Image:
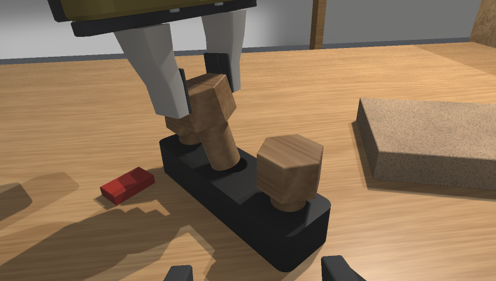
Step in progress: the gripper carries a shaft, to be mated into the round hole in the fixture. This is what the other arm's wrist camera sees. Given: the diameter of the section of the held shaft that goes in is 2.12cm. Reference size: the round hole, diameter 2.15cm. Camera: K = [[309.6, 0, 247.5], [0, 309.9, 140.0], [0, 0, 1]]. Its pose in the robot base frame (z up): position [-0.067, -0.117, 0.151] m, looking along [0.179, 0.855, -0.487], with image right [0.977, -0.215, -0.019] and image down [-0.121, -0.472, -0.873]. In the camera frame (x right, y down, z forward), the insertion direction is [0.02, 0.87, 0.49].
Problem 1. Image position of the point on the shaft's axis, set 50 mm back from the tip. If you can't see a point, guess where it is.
(201, 97)
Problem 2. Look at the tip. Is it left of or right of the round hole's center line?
left
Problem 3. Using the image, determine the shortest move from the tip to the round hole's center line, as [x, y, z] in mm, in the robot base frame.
[5.0, 1.3, 0.0]
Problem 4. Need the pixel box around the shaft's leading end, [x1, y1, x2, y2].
[211, 152, 240, 170]
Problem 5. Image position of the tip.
(225, 161)
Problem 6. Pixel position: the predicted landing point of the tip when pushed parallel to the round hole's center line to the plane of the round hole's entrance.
(226, 166)
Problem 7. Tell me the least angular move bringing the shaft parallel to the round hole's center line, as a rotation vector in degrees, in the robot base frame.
[2, 15, 0]
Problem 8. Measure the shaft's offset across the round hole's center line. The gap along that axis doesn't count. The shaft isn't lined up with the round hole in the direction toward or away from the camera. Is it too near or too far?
Too near
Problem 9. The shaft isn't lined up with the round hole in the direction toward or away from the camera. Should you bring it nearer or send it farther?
Farther
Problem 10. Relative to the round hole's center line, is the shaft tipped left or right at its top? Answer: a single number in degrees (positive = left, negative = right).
15
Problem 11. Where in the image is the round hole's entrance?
(232, 164)
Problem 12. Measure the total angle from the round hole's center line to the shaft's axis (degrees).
15 deg
